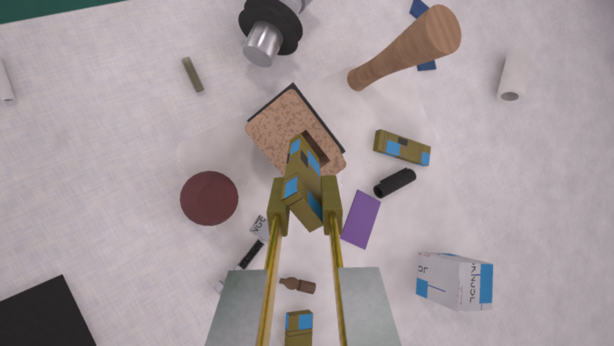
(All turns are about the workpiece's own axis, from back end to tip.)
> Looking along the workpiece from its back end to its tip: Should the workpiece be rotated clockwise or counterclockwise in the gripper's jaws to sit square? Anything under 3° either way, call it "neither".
Clockwise

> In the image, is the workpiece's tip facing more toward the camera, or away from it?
Away
